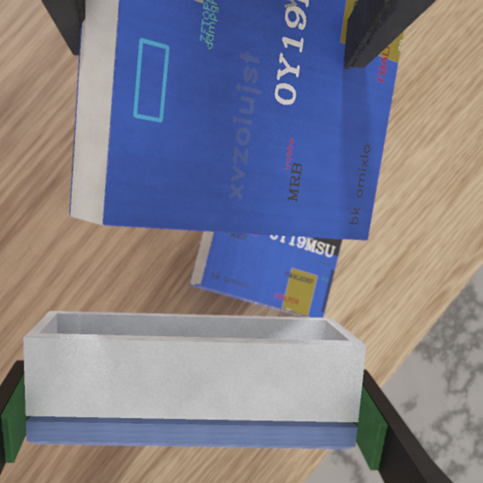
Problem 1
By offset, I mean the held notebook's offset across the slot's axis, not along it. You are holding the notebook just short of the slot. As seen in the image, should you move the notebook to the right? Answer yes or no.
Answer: No
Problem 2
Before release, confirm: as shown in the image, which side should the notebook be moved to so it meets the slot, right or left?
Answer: Left
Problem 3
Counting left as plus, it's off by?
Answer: -10.3 mm
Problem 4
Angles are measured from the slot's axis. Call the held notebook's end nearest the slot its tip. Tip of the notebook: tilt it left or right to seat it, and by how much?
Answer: Right by 4.1°
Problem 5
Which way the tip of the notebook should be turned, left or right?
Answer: It should be turned to the right.
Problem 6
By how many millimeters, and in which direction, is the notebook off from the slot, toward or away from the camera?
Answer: 10.8 mm toward the camera
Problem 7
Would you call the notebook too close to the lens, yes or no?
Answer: Yes
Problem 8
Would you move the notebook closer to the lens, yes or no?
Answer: No
